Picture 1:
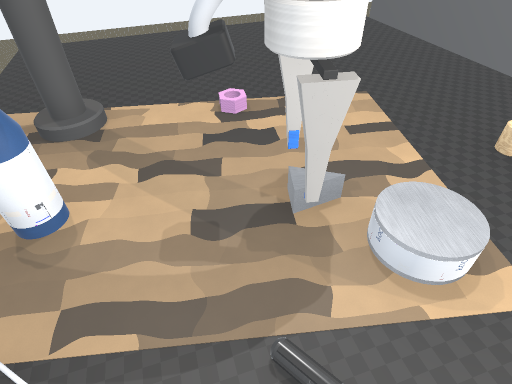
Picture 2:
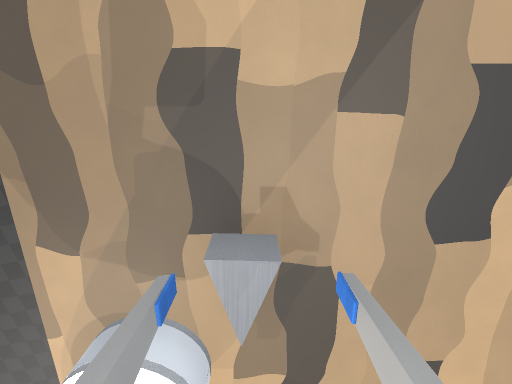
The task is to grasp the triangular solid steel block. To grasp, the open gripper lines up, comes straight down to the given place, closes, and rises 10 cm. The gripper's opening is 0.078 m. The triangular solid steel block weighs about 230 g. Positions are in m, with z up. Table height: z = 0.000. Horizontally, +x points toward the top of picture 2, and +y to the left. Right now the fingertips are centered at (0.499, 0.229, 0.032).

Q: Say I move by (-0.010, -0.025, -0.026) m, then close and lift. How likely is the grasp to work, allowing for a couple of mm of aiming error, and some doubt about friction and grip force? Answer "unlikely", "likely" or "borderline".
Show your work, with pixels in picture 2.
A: Open fingertips: (232, 270) and (362, 268)
Their height above the table: 0.006 m
Way in: a finger hits the triangular solid steel block at (225, 305).
Answer: unlikely
